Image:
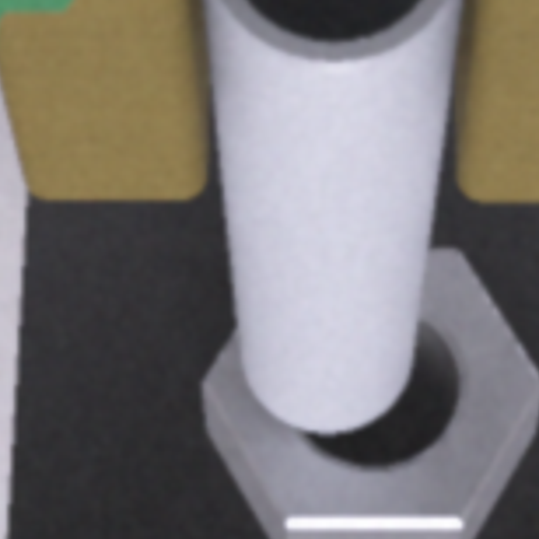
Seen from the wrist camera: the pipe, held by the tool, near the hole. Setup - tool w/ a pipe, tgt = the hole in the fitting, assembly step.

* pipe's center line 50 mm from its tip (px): (331, 99)
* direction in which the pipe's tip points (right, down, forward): [-0.03, 0.31, 0.95]
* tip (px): (326, 348)
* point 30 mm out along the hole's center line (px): (382, 204)
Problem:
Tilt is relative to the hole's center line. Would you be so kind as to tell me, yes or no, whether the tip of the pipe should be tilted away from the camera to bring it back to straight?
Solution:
No
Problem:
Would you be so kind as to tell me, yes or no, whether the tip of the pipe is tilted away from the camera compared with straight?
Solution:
Yes
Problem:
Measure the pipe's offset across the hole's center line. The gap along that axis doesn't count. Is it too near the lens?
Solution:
No
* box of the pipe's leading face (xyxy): [241, 266, 411, 431]
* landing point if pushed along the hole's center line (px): (326, 357)
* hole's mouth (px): (373, 381)
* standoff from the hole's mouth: 2 mm
